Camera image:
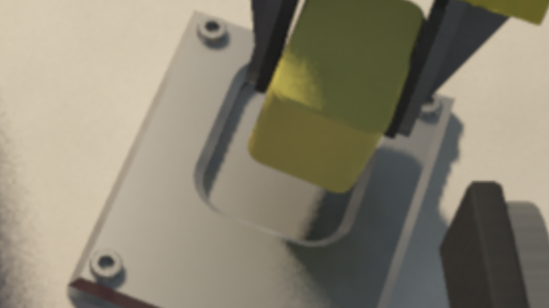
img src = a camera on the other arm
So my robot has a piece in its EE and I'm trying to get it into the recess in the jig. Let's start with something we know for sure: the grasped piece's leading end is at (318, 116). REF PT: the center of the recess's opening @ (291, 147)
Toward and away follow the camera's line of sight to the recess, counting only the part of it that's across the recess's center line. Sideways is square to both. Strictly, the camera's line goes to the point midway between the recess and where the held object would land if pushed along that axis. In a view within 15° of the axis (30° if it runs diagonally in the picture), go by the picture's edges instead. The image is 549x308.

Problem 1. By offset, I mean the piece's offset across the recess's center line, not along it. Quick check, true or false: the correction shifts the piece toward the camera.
True
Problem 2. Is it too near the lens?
No
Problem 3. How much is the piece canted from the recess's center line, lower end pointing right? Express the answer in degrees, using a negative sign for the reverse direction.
-4
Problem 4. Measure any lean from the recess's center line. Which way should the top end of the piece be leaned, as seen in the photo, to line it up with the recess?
Left
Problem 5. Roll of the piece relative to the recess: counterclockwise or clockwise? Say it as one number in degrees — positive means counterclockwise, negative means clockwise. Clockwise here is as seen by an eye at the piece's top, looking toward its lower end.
0
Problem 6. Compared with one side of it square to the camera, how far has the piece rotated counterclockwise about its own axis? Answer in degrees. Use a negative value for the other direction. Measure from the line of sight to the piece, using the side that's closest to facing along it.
+4
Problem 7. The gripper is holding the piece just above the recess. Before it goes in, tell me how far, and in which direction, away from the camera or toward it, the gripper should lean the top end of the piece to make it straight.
4 degrees, away from the camera
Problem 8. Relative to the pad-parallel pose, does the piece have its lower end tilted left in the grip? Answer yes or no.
yes
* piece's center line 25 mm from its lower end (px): (350, 49)
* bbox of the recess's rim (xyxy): [193, 56, 385, 247]
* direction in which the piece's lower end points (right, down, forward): [-0.04, 0.45, 0.89]
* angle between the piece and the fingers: 31 degrees
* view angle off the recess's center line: 33 degrees
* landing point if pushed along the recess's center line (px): (308, 145)
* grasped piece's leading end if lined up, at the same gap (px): (300, 118)
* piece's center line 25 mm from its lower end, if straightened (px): (344, 39)
